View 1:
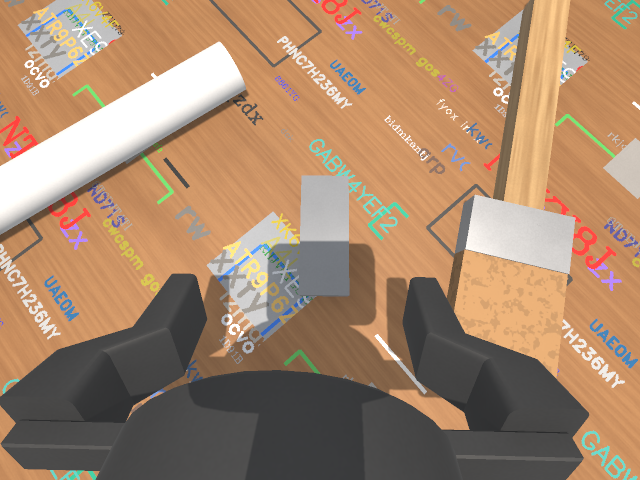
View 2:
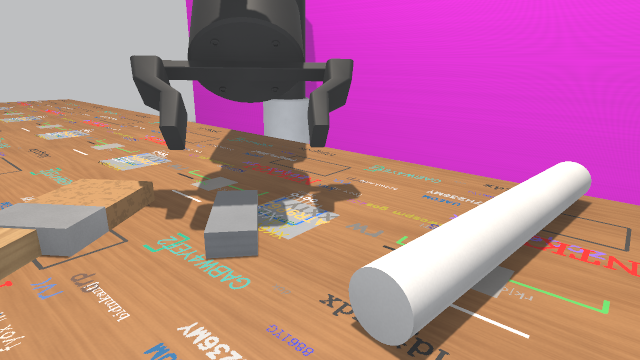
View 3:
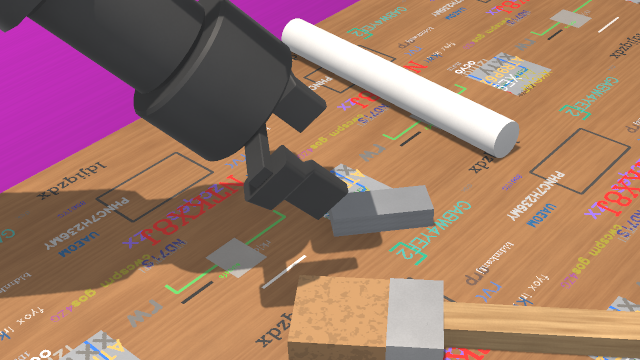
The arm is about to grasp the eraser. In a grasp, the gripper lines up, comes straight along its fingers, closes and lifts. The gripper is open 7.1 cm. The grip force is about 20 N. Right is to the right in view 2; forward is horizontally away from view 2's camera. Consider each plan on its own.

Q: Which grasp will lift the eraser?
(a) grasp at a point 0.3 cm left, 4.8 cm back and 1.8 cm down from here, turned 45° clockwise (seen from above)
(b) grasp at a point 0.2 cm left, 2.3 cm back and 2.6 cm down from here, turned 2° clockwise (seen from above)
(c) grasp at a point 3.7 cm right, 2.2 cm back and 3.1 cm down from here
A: (b)
